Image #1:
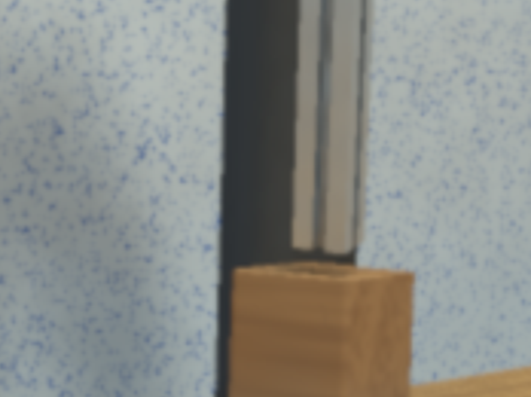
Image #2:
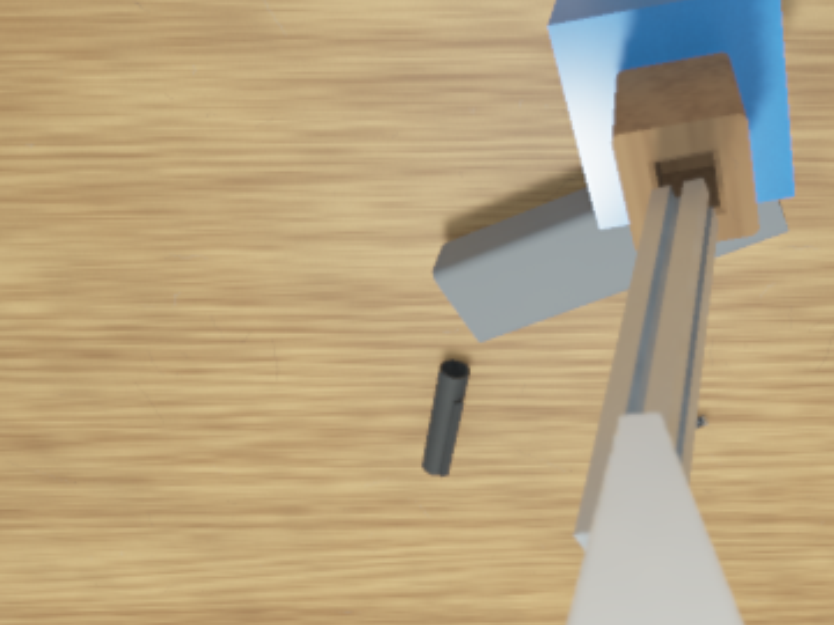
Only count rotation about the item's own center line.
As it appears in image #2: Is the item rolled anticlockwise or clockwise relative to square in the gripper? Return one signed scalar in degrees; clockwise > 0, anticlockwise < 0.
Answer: -17
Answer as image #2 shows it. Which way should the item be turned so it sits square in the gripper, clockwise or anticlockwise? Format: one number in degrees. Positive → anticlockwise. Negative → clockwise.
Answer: -17
